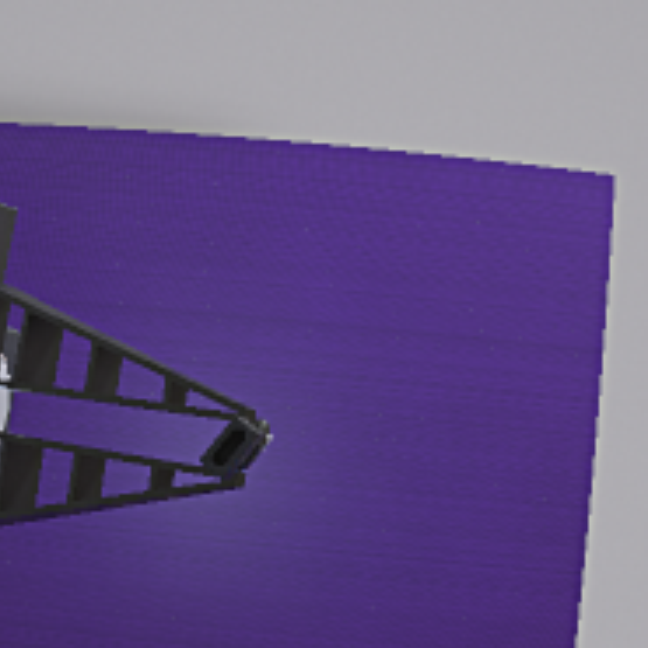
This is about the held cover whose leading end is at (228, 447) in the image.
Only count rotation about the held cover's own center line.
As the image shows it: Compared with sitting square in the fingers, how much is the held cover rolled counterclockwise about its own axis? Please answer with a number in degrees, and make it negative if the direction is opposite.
-30

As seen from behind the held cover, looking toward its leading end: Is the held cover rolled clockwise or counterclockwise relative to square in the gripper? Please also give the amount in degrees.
Counterclockwise, 30 deg
